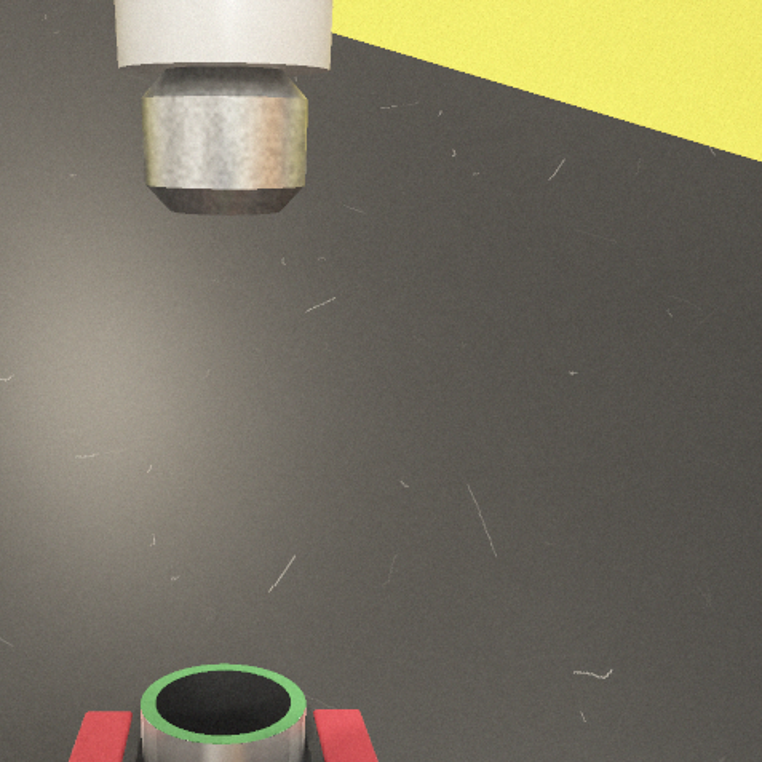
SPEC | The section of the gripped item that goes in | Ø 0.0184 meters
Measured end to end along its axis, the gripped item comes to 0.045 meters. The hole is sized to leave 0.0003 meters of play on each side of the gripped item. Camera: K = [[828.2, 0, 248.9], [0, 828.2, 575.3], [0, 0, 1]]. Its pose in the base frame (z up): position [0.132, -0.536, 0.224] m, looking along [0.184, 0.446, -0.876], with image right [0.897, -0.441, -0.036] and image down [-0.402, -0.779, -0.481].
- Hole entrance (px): x=223, y=700
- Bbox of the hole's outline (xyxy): [155, 670, 291, 735]
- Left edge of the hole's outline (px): x=155, y=701
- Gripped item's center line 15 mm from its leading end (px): x=224, y=59
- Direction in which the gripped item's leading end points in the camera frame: [-0.01, 0.88, 0.47]
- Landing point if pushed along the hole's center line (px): x=226, y=691
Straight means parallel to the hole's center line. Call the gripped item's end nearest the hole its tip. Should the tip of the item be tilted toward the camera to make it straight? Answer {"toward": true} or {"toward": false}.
{"toward": true}
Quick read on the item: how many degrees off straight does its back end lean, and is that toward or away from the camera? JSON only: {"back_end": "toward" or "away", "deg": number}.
{"back_end": "toward", "deg": 8}
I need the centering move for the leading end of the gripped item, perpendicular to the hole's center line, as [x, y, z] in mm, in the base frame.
[-1.2, -1.8, 1.9]
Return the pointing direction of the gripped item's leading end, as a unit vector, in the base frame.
[-0.28, -0.48, -0.84]
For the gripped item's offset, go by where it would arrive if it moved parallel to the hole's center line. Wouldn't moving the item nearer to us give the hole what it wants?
Yes
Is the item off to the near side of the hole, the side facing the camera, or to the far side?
far
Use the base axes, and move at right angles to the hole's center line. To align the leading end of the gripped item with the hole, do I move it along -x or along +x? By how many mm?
-x, 1.2 mm
